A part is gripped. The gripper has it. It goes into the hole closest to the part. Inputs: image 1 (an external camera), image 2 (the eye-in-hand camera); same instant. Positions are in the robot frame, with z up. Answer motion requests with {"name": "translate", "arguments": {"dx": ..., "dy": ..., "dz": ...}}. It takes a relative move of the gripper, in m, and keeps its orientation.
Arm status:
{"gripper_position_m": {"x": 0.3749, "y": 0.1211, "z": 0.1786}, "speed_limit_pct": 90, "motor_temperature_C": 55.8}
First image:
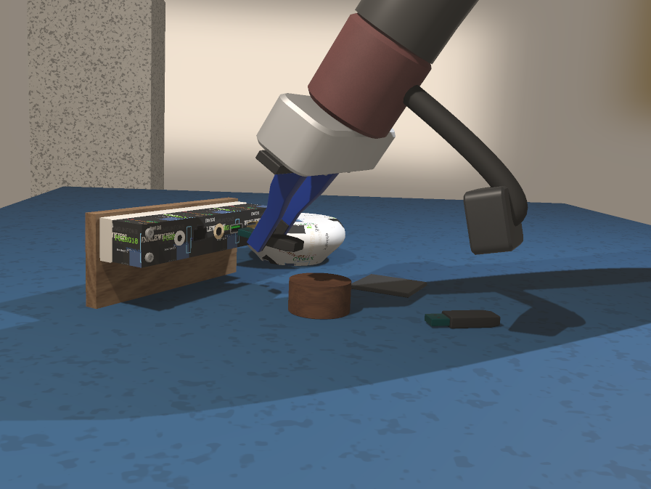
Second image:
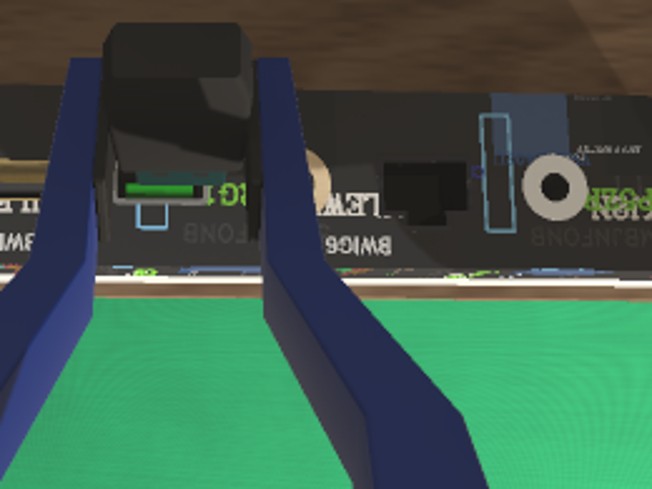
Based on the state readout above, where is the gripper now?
{"x": 0.3749, "y": 0.1211, "z": 0.1786}

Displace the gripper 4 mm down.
{"name": "translate", "arguments": {"dx": 0.0000, "dy": 0.0000, "dz": -0.0040}}
